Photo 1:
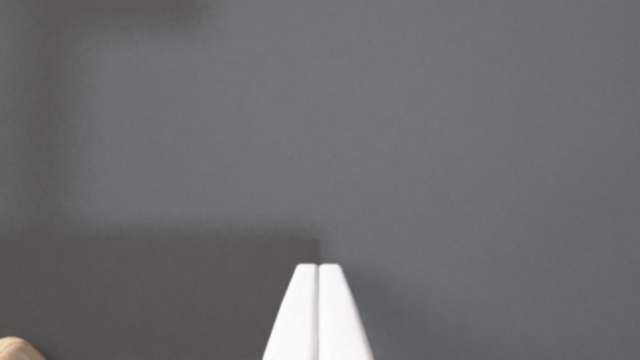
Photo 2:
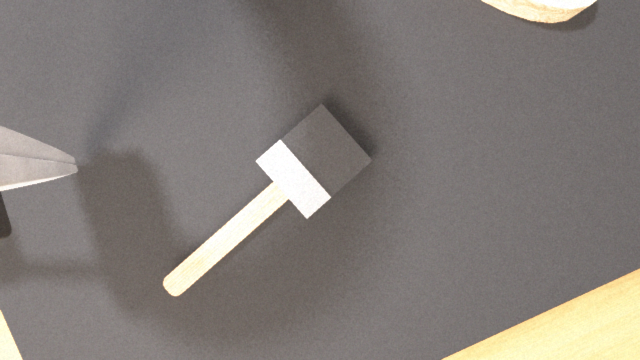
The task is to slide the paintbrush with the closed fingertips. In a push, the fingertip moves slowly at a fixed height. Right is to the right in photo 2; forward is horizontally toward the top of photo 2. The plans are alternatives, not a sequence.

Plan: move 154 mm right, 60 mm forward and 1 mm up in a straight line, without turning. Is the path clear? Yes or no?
Yes

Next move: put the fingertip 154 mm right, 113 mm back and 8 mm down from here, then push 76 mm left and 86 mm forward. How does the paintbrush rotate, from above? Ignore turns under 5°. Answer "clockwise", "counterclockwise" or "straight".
clockwise

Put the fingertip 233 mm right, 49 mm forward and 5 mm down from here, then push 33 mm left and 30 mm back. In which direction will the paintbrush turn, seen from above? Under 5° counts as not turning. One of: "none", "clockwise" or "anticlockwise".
none

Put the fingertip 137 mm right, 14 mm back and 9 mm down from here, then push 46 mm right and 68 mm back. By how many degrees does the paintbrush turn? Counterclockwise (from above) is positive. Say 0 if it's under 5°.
44

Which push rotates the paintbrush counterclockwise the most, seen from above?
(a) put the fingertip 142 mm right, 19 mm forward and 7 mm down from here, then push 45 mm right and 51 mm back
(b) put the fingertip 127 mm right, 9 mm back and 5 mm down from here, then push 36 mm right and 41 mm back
(b)

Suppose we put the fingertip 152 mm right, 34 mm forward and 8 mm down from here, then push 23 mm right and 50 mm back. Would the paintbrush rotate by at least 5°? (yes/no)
yes

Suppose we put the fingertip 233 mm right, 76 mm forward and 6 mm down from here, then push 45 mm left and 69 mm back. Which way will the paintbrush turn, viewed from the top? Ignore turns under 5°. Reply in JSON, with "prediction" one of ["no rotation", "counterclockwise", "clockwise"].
{"prediction": "no rotation"}

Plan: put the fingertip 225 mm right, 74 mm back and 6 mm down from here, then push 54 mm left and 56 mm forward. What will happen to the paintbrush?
It slides along with almost no turn.

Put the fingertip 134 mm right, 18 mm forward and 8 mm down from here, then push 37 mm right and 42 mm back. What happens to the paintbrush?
It slides along with almost no turn.

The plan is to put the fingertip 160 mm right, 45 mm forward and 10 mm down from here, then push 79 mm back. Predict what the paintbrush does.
It slides, and turns counterclockwise by about 5° (seen from above).

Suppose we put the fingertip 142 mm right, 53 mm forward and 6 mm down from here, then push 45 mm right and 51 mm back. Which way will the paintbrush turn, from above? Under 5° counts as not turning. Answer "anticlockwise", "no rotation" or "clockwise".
clockwise

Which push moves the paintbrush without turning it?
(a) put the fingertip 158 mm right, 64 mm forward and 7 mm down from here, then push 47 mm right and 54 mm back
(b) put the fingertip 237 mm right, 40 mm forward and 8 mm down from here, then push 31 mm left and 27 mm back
(b)
